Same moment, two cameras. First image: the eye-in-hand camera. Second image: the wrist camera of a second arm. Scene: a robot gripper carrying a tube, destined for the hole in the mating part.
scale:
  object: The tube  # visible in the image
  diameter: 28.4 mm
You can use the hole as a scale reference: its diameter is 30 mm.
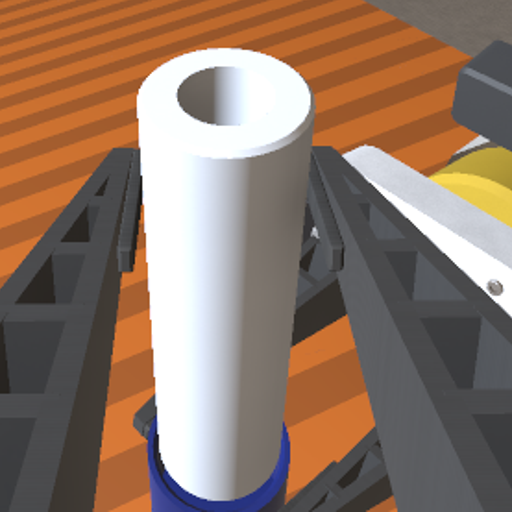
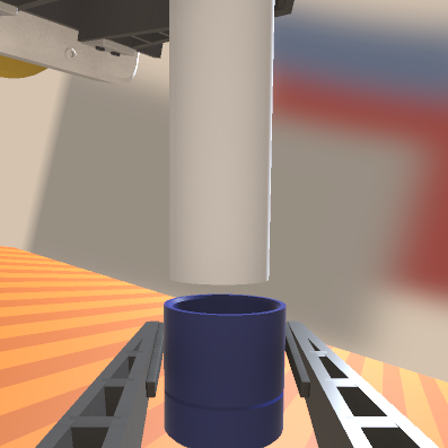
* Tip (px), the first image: (219,437)
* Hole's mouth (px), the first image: (218,444)
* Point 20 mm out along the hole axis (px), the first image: (219,397)
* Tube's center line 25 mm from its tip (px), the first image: (220,374)
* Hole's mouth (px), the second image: (224,303)
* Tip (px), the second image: (218,278)
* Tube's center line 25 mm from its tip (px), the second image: (219,190)
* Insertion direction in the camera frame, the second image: [-0.01, 1.00, 0.09]
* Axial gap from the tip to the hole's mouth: 7 mm
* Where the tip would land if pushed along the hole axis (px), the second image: (218,302)
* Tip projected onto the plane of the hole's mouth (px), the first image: (219,453)
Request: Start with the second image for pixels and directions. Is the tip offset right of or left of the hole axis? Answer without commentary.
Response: Left
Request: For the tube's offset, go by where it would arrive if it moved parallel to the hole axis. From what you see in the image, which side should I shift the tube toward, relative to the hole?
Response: The right
